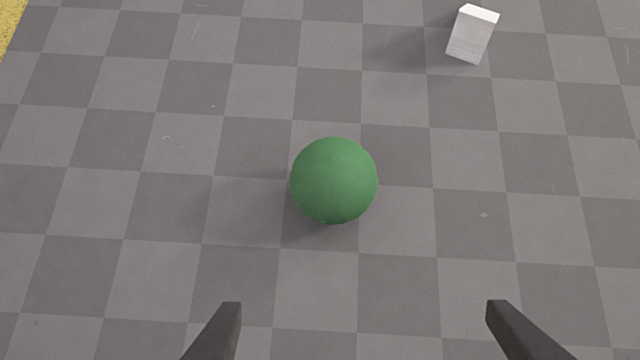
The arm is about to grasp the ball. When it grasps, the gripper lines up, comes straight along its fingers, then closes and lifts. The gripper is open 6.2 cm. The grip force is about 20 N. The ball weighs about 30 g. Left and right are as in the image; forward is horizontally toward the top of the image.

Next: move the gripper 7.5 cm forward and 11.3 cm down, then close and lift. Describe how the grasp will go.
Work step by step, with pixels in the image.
Open fingertips: (275, 222) and (396, 222)
Their height above the table: 1.6 cm
Way in: clear.
The fingers overlap it by 0.7 cm from their tips.
They only catch its edge, so the first finger pushes it aside.
Answer: A finger catches its edge, and pushes it aside.
